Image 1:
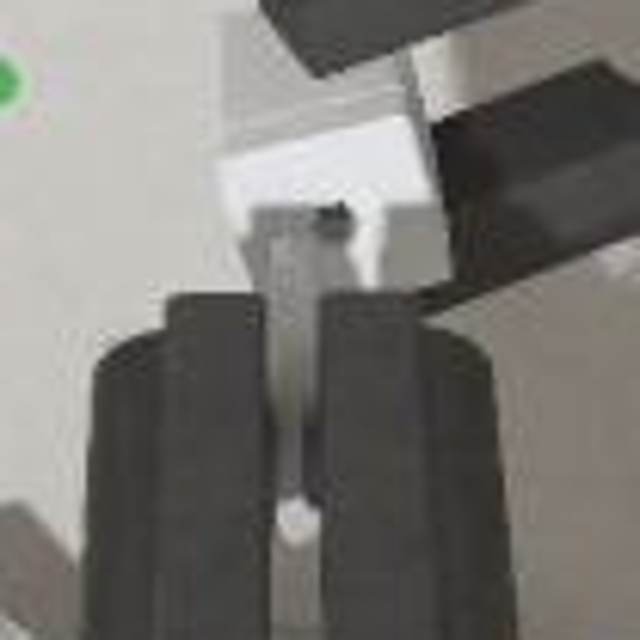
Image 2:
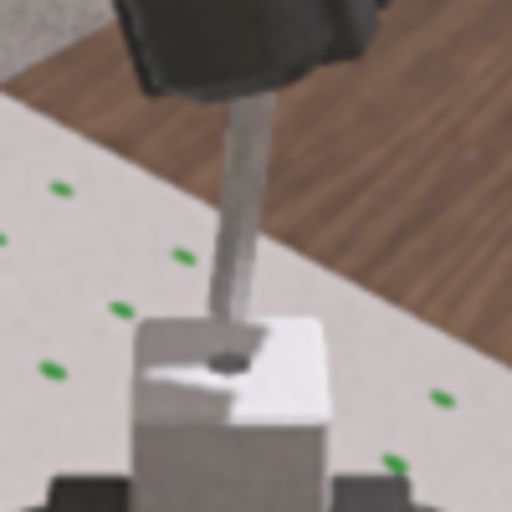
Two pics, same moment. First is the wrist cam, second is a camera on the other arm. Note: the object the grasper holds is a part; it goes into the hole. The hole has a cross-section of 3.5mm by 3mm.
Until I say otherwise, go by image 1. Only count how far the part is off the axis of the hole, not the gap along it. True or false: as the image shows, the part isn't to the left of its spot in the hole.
False
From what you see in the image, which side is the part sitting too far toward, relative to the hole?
The left
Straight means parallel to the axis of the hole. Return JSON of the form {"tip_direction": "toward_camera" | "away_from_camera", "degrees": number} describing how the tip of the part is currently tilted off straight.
{"tip_direction": "away_from_camera", "degrees": 7}
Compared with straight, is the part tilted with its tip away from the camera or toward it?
It's tilted with its tip away from the camera.
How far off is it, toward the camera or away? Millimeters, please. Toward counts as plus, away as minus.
-0.8 mm
